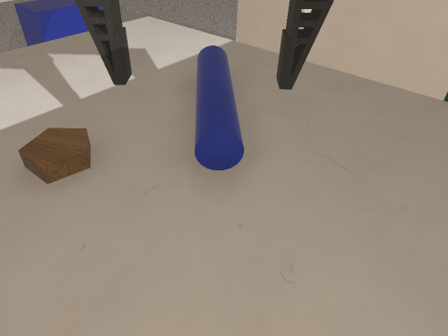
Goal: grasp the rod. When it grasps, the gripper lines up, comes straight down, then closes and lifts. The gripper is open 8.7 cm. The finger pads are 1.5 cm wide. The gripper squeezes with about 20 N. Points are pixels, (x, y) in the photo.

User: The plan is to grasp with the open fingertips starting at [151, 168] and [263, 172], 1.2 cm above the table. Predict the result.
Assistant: The fingers miss it, and close on air.
